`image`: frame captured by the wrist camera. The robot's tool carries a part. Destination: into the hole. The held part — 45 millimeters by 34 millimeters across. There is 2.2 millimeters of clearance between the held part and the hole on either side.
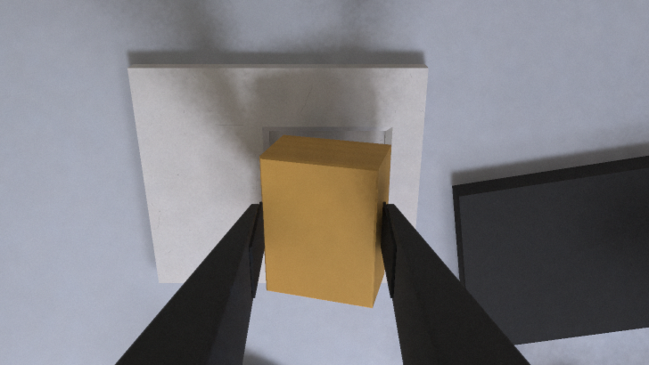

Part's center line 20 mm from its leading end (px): (318, 234)
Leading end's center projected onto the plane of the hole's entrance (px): (335, 190)
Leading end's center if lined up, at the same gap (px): (327, 216)
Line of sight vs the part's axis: 29°

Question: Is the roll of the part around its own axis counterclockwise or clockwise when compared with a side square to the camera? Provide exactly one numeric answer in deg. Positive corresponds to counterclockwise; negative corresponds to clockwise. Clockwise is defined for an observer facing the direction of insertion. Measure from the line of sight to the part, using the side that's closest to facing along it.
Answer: 28
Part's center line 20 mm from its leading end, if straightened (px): (337, 234)

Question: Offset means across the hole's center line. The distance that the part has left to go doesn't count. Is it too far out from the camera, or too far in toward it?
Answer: Too far in toward the camera, 3.9 mm.
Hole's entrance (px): (327, 201)
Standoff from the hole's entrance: 12.0 mm

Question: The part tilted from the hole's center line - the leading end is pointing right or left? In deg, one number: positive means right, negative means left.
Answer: 16
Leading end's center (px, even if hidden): (335, 205)
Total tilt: 16°
